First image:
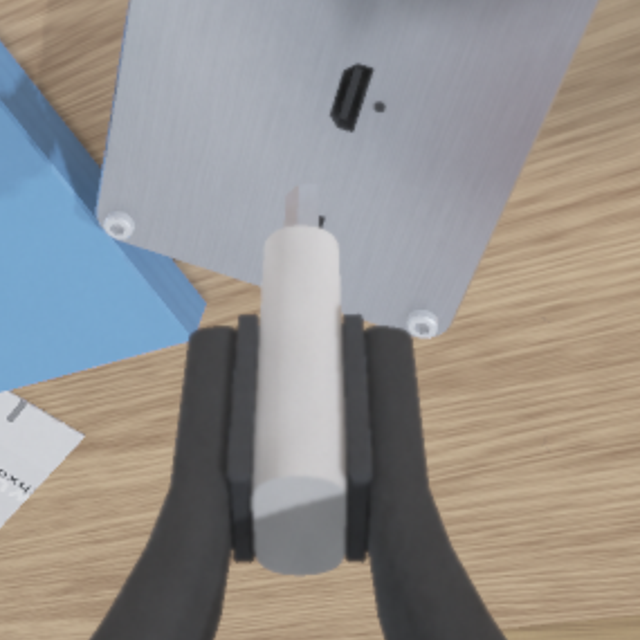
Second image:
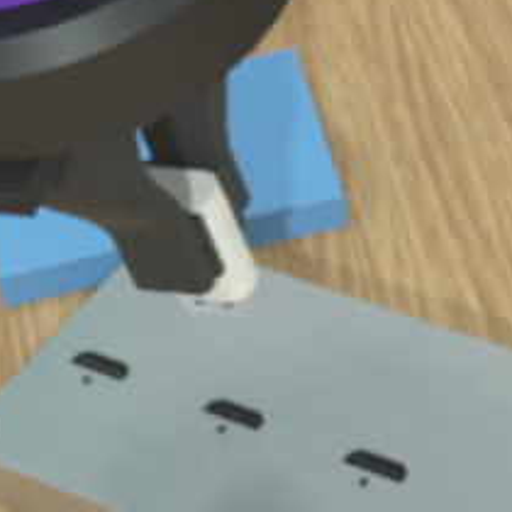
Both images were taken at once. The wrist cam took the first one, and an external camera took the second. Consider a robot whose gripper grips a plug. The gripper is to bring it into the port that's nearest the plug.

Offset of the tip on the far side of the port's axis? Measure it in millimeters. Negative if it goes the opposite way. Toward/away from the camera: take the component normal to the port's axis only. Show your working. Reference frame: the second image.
The second image: tip at (223, 307), port at (235, 412)
The first image: tip at (301, 219), port at (350, 97)
Let g be the gap along the axis, d the offset away from the second image's camera, and s the offset to the right in the second image
s ≈ 1.6 mm
In the second image it looks 21.4 mm out along the axis: 0.7 g + 0.72 d = 21.4
In the first image it looks -2.7 mm across the axis (right is positive): -0.78 d - 0.62 s = -2.7
Solving: g = 28.3 mm, d = 2.2 mm
Answer: 2.2
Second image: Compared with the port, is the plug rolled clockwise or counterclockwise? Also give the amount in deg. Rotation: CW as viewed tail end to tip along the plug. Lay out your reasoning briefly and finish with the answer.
Across its tip, its midline runs from (192, 304) to (254, 310)
Matched to the port, that would run from (195, 298) to (251, 316)
So it's rolled about 13° counterclockwise
Answer: Counterclockwise, 13°
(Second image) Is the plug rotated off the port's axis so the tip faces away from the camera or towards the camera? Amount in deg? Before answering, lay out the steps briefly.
If it were straight, the plug would be seen about 47° from end-on
It's seen about 40° from end-on
Its tail end leans 47 - 40 = 7° towards the camera, so its tip points away from the camera
Answer: Away, 7°
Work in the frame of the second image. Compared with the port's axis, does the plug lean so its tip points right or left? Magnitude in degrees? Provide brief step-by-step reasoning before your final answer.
Tip at (223, 307)
30 mm back along its center line: (182, 216)
If it were straight, that would be at (202, 197)
The difference has a component of 23.4 px left
At about 5.24 px/mm, that's 23.4 / 5.24 = 4.5 mm
Its tail end leans asin(4.5 / 30) = 9° that way, so its tip points right
Answer: Right, 9°
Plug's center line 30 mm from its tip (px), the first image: (300, 437)
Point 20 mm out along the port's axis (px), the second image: (222, 345)
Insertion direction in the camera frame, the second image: [0.02, 0.83, 0.56]
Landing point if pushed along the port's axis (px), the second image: (241, 403)
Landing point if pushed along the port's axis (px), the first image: (334, 93)
